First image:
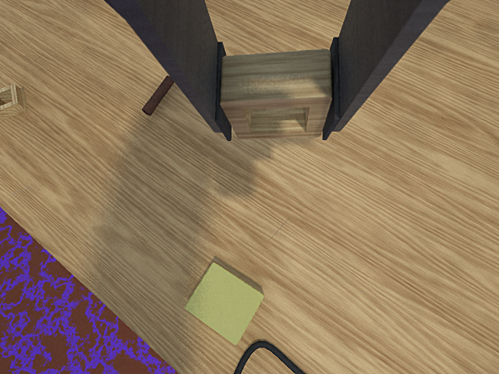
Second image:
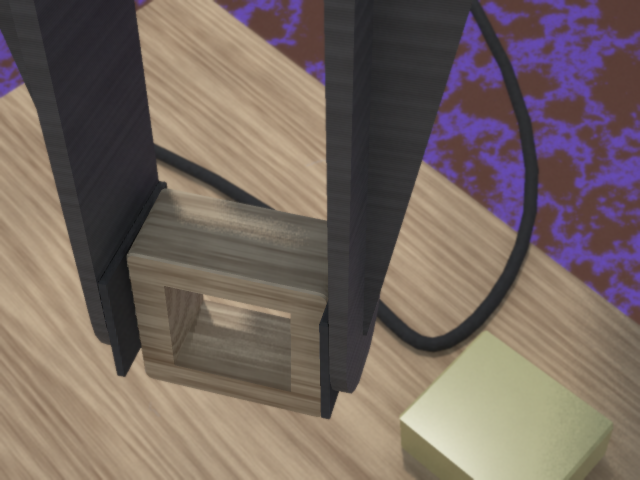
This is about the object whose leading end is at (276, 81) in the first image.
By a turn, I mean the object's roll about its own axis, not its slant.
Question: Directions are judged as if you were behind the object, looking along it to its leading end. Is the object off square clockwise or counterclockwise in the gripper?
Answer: Counterclockwise
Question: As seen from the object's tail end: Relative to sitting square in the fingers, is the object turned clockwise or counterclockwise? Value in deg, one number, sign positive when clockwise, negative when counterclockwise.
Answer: -3
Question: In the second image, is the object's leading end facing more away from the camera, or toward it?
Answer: Toward
